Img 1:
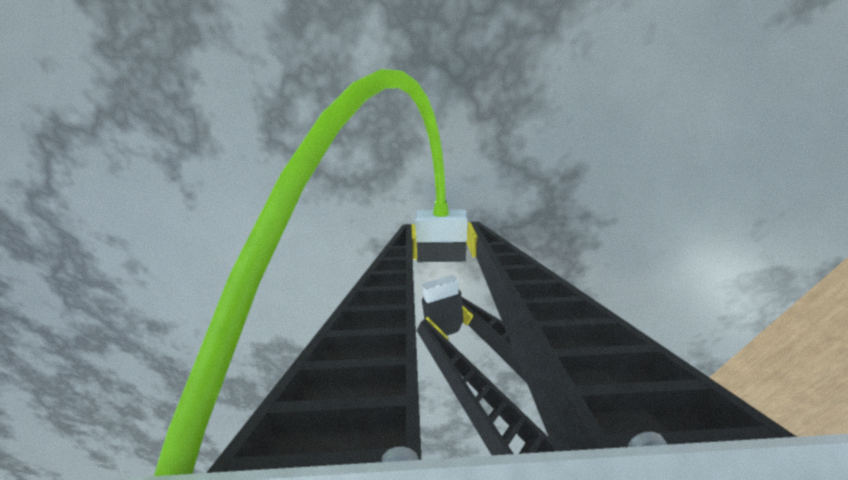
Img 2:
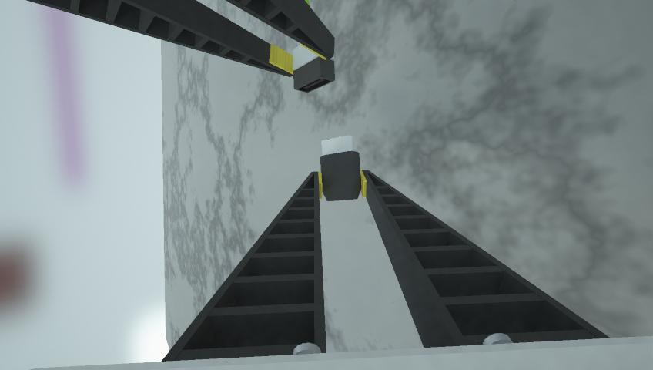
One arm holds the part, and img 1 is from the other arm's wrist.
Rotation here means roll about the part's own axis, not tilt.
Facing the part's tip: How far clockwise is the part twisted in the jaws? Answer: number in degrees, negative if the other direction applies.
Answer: 29
